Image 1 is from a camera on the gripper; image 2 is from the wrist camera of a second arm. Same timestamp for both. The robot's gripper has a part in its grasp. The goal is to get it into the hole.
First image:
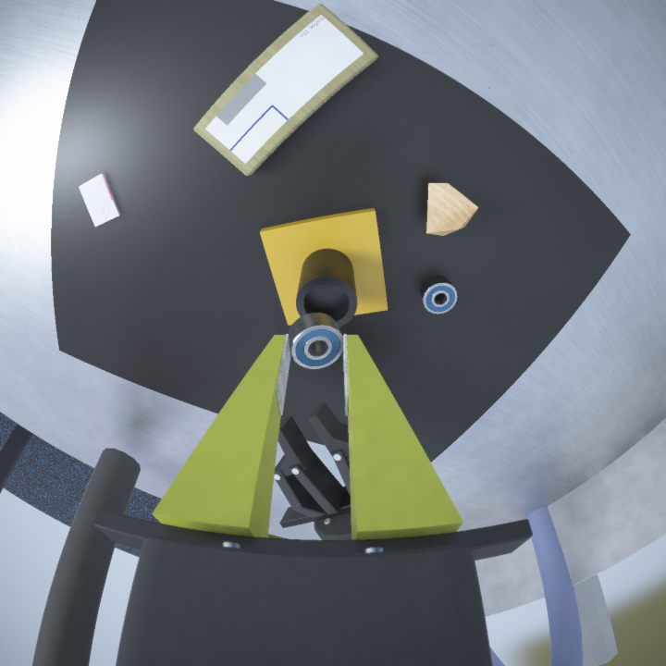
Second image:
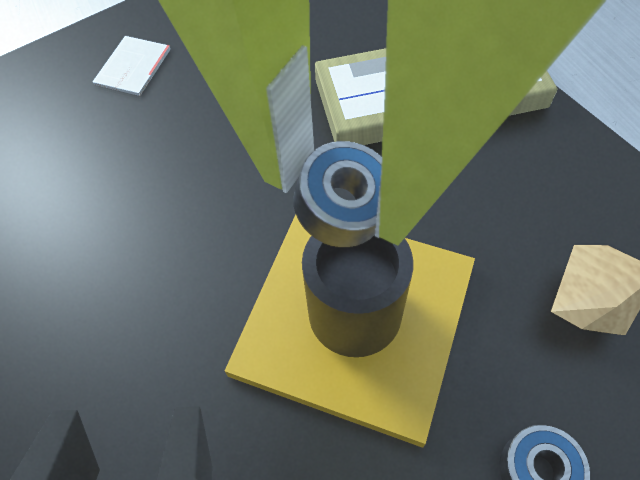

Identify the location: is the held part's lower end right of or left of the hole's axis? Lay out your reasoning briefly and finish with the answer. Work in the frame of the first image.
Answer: Leading end at [313, 334], hole at [326, 304]
Gap along the axis ≈ 26.5 mm
Pushed straight in, it lands at [315, 304]
Its miss has a component of 10.8 px left
Scale that way ≈ 1.91 px/mm
Offset = 10.8 / 1.91 = 5.7 mm
Answer: Left
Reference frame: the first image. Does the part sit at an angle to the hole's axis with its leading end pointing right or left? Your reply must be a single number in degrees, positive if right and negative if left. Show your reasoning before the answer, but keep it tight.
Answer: Leading end at [313, 334]
10 mm back along its center line: [317, 347]
If it were straight, that would be at [312, 348]
The difference has a component of 5.5 px right
At about 2.29 px/mm, that's 5.5 / 2.29 = 2.4 mm
Its rear end leans asin(2.4 / 10) = 14° that way, so its leading end points left
Answer: -14
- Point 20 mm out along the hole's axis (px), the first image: [325, 326]
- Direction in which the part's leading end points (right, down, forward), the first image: [-0.24, -0.56, 0.79]
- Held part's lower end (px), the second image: [339, 203]
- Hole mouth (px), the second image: [357, 261]
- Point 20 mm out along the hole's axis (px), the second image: [359, 226]
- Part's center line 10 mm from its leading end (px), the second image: [348, 184]
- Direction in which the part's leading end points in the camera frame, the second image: [-0.18, 0.39, 0.90]
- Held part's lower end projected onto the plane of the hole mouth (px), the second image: [340, 253]
